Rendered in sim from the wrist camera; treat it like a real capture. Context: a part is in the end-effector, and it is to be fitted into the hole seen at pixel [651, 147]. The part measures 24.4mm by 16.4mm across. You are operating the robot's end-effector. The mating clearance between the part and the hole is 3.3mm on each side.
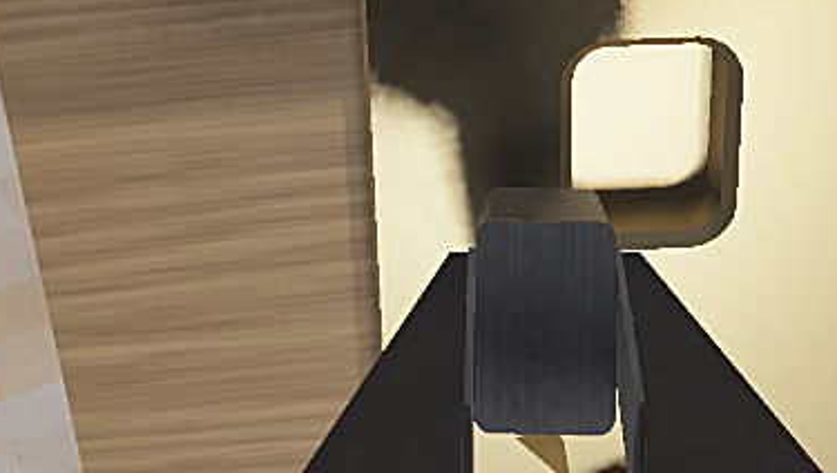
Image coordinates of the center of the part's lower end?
[542, 275]
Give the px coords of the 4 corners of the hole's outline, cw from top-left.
[574, 54], [732, 47], [722, 234], [573, 242]
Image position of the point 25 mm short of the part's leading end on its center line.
[544, 317]
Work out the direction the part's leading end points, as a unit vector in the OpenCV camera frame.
[0.03, 0.08, 1.00]
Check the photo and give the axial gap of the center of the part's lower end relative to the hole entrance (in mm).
12.2 mm
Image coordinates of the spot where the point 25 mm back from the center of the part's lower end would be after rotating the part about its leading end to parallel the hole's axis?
[564, 393]
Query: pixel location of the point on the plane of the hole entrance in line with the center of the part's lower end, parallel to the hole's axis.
[533, 229]
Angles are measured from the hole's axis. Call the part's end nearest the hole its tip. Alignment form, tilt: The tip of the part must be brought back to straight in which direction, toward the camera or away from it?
The tip must be brought back 23° toward the camera.
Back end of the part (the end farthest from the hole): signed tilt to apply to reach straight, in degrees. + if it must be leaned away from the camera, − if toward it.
23°
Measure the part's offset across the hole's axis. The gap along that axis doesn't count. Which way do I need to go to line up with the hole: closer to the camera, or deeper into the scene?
Closer to the camera.
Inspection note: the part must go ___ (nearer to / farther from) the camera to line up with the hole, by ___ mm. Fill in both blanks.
Nearer to, 7.8 mm
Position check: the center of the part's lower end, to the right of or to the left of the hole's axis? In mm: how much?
Left, 20.3 mm
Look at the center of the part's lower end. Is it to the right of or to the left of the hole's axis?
Left
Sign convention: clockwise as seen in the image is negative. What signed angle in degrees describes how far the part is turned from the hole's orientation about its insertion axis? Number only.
-2
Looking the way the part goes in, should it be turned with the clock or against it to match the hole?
Against it
